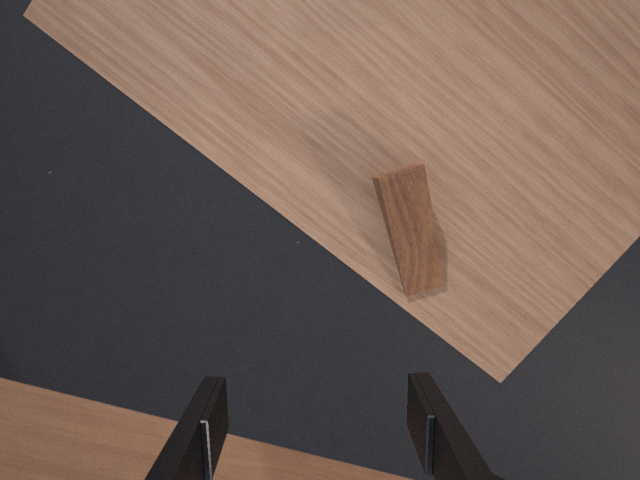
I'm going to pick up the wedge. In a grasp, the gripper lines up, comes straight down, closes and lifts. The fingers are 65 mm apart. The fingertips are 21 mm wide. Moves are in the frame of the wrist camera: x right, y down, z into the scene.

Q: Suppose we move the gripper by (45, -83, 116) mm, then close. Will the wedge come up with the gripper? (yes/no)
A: yes

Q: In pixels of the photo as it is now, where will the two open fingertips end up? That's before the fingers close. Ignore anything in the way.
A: (337, 202) and (436, 201)

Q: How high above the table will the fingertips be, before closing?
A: 7 mm
